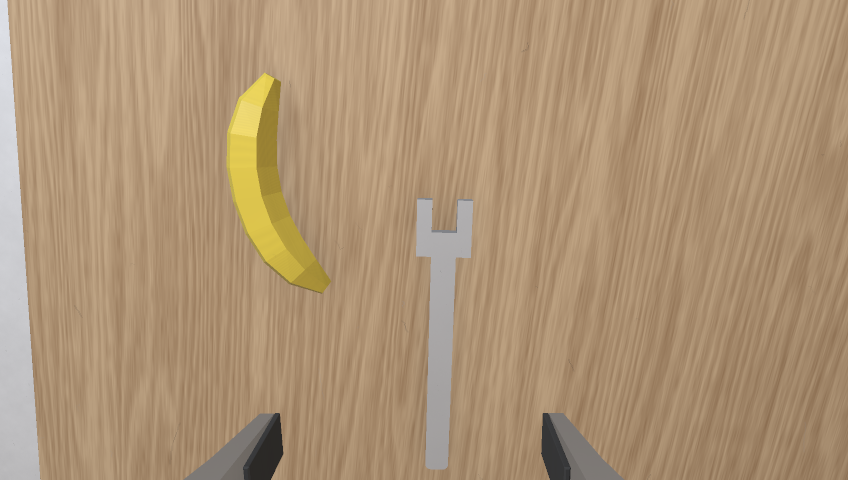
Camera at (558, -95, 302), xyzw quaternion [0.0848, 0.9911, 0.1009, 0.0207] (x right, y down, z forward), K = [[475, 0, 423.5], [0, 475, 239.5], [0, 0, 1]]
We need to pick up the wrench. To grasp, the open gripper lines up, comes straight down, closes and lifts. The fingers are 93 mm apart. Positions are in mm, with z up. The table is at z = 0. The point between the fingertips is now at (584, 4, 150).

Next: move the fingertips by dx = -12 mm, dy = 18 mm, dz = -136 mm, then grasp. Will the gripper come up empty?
Yes.

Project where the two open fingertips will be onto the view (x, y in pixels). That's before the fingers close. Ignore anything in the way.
(373, 328) and (517, 327)

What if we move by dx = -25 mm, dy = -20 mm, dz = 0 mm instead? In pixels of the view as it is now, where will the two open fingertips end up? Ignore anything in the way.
(338, 373) and (606, 372)

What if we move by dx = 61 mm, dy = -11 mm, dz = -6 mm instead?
(124, 420) and (370, 419)
